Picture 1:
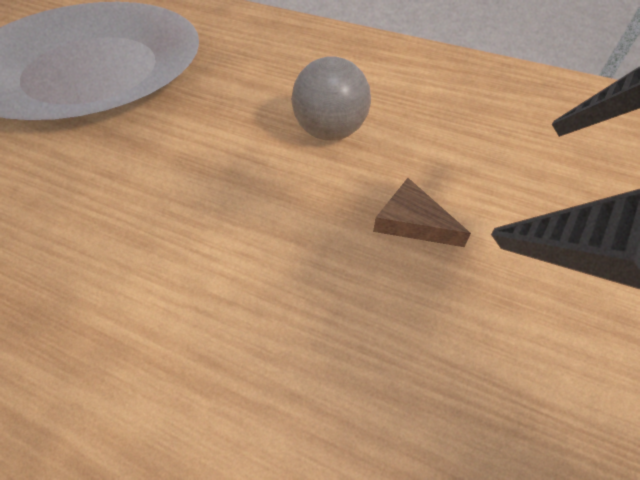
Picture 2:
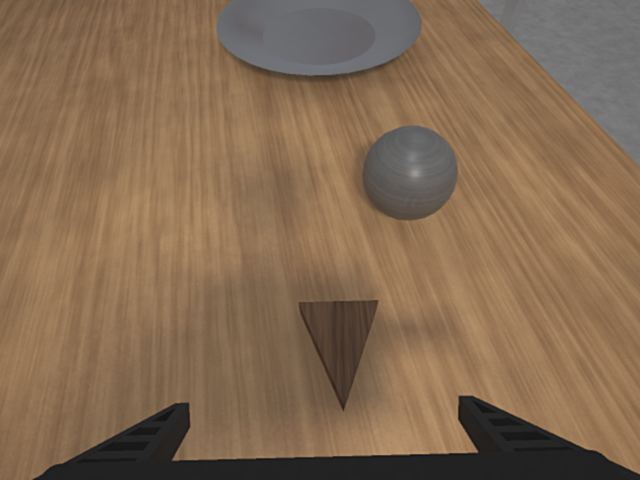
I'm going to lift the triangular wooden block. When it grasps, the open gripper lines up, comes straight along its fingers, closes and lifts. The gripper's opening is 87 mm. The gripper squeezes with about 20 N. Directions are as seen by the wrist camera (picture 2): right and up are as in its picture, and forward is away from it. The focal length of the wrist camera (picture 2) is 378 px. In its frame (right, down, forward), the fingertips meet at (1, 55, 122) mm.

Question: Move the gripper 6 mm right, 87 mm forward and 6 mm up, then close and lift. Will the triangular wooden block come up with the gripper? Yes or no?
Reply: Yes
